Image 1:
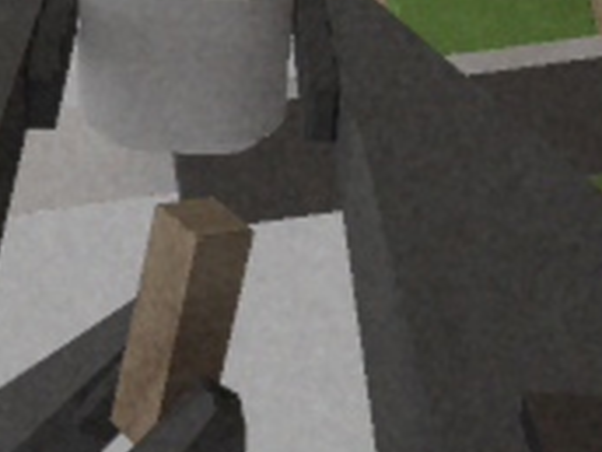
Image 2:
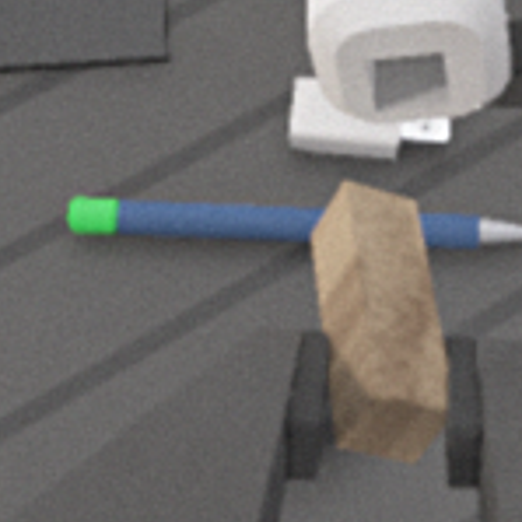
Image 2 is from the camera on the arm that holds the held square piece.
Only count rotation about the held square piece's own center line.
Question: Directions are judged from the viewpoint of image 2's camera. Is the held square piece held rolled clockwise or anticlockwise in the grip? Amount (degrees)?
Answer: Clockwise, 24.9 degrees

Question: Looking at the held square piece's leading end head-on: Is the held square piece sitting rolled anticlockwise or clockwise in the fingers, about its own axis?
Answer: Anticlockwise

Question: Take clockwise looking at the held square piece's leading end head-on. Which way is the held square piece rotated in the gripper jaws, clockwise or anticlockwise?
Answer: Anticlockwise
